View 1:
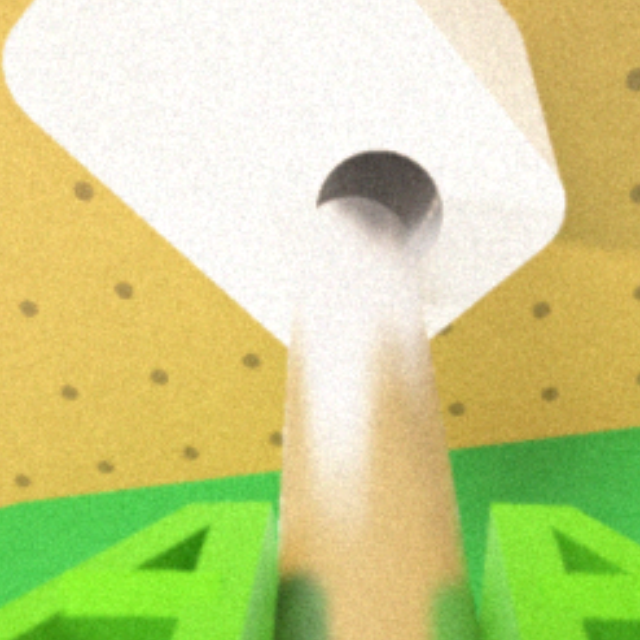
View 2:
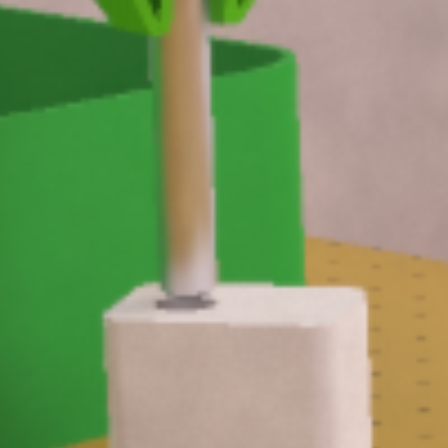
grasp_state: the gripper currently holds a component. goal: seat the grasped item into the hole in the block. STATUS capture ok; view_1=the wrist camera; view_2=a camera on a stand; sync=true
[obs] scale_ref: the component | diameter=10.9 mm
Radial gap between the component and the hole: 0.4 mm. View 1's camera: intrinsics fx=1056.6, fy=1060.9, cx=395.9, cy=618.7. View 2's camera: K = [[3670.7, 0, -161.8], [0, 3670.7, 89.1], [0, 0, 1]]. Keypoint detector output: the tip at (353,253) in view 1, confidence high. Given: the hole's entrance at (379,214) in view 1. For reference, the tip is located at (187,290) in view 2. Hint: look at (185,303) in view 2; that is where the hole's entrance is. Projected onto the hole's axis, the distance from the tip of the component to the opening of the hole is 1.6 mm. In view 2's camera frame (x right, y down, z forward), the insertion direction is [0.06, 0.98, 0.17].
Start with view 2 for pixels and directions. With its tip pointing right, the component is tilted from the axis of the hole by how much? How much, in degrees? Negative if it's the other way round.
-1
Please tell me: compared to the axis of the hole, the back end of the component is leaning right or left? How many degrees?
Right, 1°
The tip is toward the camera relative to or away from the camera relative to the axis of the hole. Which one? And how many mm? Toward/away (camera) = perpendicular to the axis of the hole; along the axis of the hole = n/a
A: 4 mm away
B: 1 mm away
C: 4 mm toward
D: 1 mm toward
A
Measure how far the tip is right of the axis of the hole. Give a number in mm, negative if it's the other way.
1
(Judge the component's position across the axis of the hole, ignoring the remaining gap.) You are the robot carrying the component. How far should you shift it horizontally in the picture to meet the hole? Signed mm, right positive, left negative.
-1 mm
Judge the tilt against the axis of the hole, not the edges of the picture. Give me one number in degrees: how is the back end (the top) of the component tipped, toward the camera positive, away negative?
+7°
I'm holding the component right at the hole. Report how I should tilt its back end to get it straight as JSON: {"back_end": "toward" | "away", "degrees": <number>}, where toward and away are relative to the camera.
{"back_end": "away", "degrees": 7}
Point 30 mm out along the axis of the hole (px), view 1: (377,401)
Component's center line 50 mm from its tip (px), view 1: (372,581)
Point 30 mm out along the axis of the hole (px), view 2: (177,146)
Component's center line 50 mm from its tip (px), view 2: (179,34)
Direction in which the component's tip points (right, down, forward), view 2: [0.06, 0.96, 0.28]
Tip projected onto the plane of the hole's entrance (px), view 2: (188,298)
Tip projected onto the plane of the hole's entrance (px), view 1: (353,245)
